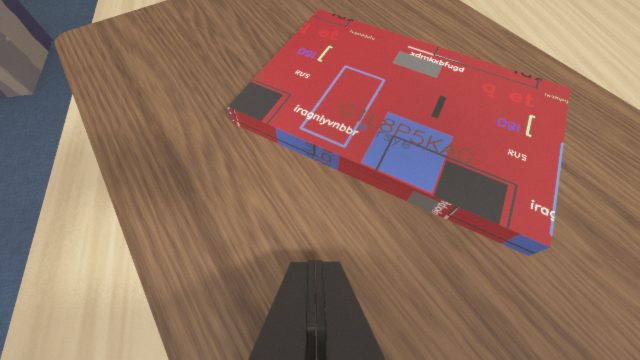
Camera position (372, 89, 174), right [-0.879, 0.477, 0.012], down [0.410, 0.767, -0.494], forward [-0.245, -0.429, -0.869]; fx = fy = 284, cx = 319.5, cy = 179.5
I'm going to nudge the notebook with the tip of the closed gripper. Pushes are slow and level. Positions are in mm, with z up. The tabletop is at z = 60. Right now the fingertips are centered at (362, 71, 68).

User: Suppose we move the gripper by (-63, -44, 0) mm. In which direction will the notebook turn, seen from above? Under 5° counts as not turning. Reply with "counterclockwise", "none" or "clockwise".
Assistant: none

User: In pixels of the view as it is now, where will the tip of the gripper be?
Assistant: (388, 127)

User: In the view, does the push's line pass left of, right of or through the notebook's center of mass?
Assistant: Through it
